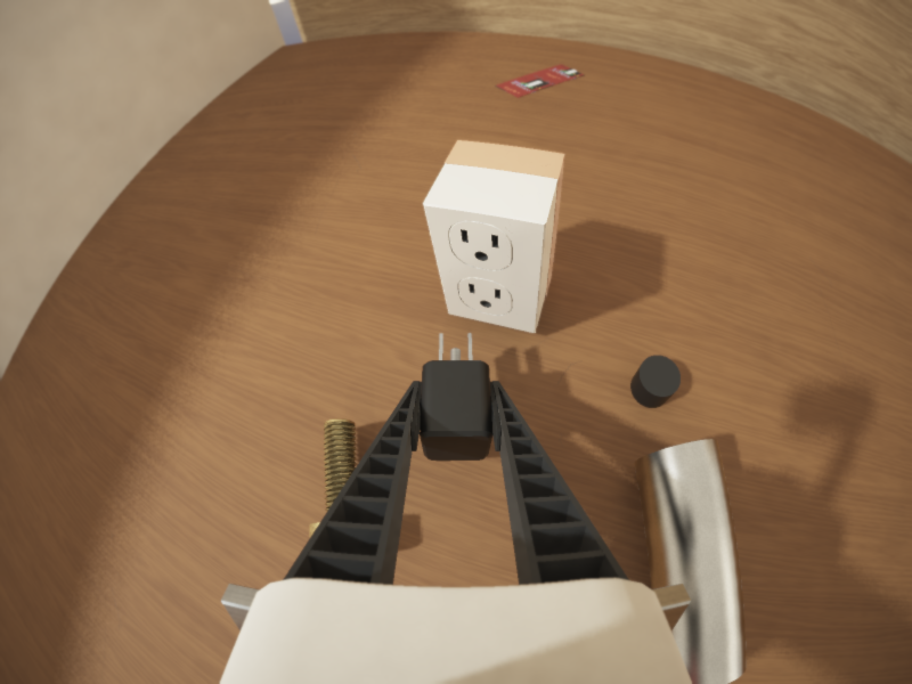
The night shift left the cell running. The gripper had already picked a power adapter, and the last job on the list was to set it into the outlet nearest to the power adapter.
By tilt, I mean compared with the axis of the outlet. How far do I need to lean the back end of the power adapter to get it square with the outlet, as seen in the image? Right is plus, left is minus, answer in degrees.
-17°
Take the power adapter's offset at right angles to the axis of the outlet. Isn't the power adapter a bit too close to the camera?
No
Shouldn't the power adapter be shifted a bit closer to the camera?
Yes
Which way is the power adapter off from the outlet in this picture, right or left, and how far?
Left, 5.8 mm
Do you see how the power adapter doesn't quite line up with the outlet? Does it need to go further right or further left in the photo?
It needs to go further right.
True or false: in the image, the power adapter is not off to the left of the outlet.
False
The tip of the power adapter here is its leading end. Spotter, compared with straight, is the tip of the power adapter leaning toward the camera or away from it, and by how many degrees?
Away from the camera, 10°
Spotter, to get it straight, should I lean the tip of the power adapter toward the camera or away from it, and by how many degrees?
Toward the camera, 10°
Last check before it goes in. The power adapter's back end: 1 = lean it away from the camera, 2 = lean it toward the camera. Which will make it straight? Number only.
1
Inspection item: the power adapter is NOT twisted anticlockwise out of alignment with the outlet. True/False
True
